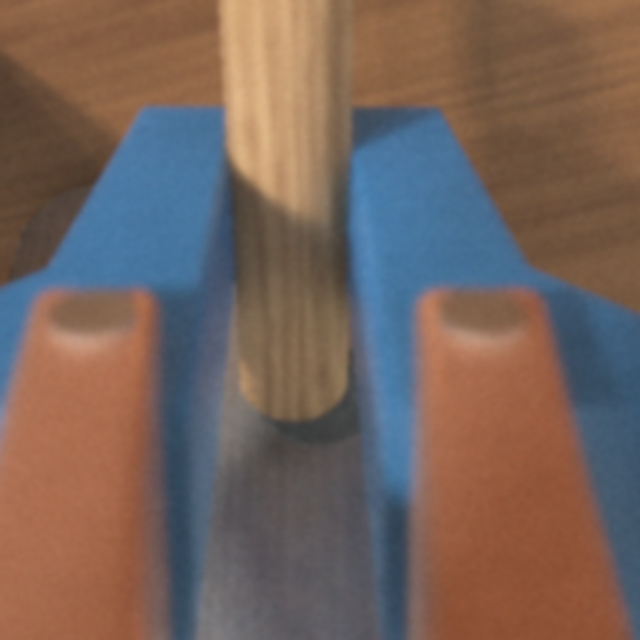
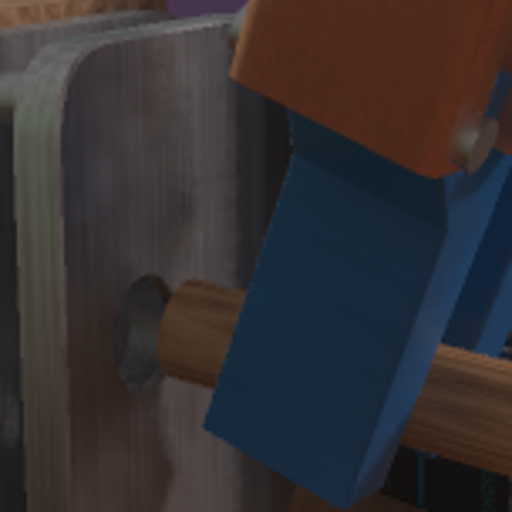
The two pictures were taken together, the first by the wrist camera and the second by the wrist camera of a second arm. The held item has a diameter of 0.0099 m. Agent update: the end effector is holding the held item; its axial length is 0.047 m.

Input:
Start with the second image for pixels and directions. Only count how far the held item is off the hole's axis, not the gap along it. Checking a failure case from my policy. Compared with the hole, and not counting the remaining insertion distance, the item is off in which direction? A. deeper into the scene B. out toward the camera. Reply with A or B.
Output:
A
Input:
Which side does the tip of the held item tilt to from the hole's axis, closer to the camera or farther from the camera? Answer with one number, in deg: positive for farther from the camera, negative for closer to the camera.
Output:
-3
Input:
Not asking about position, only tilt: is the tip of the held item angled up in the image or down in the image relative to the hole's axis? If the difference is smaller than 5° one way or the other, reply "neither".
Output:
up
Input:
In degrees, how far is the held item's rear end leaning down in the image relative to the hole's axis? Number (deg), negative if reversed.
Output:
9
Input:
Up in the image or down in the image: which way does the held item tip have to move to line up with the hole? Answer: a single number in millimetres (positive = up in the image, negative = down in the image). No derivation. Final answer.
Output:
-1.0
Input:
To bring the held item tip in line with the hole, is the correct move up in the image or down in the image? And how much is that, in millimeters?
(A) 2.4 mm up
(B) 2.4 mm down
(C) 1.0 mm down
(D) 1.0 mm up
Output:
C
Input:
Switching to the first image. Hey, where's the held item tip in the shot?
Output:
[293, 377]
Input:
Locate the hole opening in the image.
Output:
[315, 390]
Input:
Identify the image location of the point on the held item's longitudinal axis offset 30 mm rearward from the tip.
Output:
[288, 111]
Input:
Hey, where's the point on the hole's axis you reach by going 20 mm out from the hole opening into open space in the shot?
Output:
[317, 256]
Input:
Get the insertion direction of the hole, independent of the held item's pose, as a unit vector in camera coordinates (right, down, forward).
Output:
[0.01, 0.77, 0.64]
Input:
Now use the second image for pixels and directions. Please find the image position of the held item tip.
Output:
[183, 328]
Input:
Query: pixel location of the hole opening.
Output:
[146, 334]
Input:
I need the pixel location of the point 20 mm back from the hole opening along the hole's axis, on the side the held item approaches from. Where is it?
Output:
[331, 353]
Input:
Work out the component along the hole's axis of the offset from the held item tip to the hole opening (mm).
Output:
3.0 mm
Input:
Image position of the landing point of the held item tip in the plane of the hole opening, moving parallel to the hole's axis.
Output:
[157, 325]
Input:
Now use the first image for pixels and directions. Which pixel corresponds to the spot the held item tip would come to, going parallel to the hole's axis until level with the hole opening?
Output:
[293, 395]
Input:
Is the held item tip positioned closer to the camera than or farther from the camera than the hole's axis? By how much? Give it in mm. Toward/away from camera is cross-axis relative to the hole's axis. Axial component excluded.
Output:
closer, 0.5 mm
